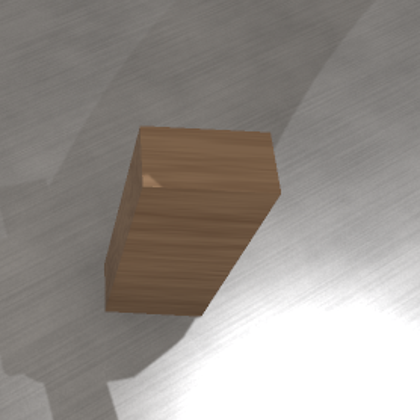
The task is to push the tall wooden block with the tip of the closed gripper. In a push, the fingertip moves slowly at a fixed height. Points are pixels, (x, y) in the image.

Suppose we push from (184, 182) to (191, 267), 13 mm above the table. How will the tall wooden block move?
It slides, and turns clockwise by about 50° (seen from above).
